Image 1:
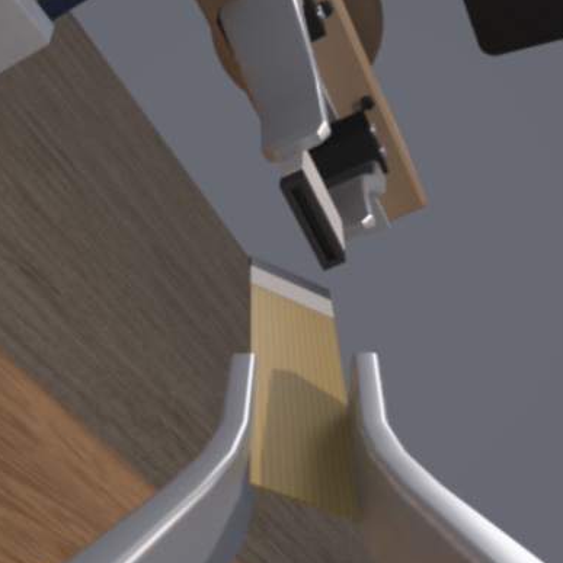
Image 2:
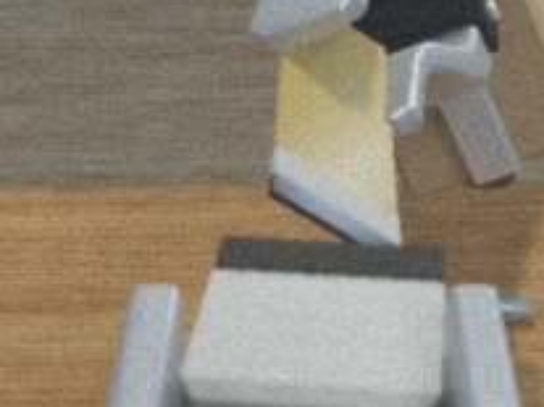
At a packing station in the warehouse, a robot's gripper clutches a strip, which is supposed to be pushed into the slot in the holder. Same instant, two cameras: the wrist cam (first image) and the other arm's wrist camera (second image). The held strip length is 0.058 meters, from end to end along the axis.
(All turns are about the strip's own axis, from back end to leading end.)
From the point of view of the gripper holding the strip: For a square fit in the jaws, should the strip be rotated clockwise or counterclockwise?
Counterclockwise
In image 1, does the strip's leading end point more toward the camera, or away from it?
Away
